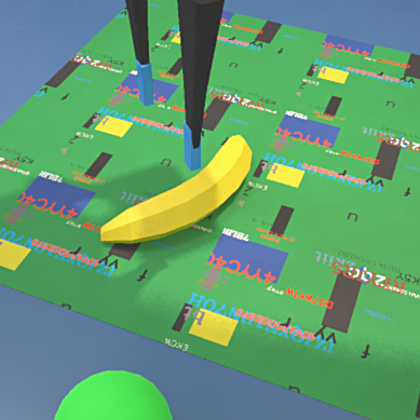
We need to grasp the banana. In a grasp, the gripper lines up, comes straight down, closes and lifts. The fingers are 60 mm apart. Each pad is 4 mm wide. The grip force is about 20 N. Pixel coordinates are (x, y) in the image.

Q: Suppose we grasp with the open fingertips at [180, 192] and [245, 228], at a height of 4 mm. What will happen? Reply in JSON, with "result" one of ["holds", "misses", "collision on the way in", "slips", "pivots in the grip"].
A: {"result": "holds"}
